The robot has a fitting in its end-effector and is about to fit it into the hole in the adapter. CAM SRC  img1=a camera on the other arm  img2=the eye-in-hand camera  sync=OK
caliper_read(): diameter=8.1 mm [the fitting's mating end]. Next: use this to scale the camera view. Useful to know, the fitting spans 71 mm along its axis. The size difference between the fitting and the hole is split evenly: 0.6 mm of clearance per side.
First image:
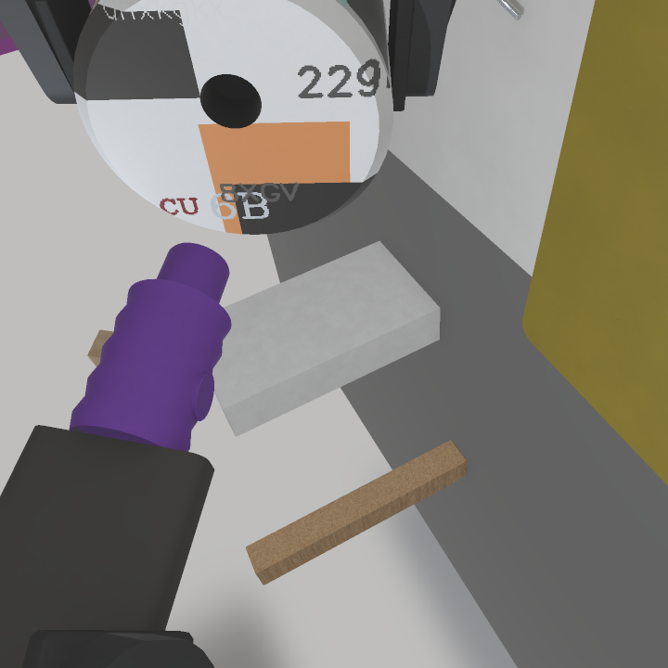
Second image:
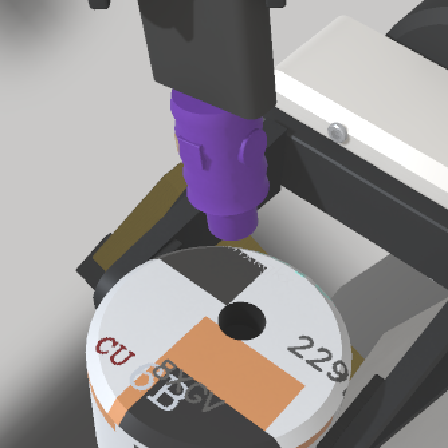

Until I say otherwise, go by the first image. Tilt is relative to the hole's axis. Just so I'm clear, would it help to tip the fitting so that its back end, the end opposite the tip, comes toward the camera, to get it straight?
Yes

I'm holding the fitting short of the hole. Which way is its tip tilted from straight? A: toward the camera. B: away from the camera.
A
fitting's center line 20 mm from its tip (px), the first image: (143, 402)
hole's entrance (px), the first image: (231, 102)

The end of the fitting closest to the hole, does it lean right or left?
It leans right.

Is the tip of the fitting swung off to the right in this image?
Yes.
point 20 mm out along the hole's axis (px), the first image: (215, 193)
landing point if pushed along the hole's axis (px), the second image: (223, 327)
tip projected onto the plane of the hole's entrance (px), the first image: (224, 123)
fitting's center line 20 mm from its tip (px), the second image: (218, 122)
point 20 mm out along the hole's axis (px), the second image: (250, 253)

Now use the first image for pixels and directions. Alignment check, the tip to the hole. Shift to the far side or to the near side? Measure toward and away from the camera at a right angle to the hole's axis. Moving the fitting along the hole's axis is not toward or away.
near side
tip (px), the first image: (199, 262)
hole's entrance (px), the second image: (241, 320)
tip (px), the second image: (233, 224)

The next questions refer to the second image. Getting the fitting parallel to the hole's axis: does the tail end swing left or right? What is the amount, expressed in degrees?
10.3° right

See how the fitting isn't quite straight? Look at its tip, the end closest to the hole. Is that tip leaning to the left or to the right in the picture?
Right
